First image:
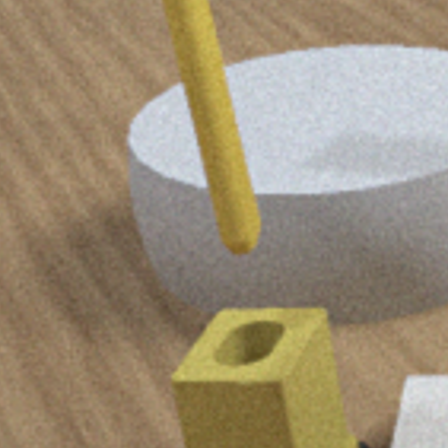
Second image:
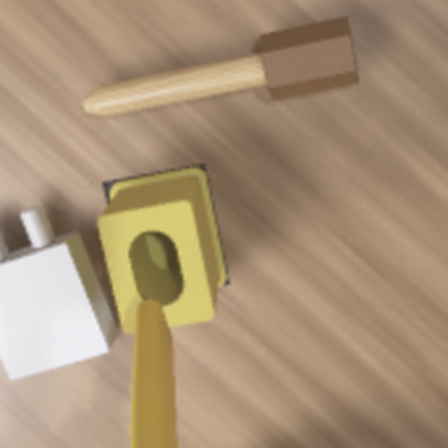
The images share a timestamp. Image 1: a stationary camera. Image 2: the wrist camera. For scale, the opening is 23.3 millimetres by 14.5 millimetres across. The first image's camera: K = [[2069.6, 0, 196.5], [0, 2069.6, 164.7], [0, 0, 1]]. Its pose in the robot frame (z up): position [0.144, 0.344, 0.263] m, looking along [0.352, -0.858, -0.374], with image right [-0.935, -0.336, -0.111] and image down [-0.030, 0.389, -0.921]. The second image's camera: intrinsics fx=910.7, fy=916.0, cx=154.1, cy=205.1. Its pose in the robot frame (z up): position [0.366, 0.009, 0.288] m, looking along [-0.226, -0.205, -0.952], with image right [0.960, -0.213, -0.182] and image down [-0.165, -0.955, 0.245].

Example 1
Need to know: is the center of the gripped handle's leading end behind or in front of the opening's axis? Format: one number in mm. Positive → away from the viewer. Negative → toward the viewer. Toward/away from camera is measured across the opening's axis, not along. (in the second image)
7
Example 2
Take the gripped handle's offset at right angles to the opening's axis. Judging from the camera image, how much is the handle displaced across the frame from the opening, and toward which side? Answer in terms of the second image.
4 mm toward the right
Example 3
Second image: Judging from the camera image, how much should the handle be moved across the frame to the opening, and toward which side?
4 mm toward the left
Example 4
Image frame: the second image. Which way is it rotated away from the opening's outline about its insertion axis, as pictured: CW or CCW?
CCW
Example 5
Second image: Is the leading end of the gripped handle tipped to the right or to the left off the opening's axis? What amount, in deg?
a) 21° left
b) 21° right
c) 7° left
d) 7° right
c
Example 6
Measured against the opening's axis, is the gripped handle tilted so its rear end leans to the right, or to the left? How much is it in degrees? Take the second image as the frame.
7° right
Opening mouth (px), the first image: (249,343)
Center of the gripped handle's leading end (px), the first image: (245,248)
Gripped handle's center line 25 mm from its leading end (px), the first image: (221,148)
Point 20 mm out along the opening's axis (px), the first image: (234,266)
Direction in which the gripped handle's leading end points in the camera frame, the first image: [0.23, 0.95, 0.23]
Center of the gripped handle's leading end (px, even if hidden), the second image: (154,320)
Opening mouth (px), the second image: (156,268)
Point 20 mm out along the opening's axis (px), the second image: (148,291)
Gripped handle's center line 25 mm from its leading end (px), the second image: (154,363)
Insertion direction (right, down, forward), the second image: [0.11, -0.23, 0.97]
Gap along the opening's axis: 21 mm
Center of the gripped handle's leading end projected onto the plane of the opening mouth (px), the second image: (162,295)
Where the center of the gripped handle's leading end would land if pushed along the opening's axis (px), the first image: (260,327)
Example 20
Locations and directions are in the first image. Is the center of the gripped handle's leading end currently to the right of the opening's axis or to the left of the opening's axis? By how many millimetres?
3 mm right
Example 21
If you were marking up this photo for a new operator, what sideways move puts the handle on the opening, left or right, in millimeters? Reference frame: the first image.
Left, 3 mm
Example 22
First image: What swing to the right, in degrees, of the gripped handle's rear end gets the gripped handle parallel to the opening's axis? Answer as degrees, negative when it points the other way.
3
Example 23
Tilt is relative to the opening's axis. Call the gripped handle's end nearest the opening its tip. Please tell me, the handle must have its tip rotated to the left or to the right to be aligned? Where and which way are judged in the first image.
To the left.
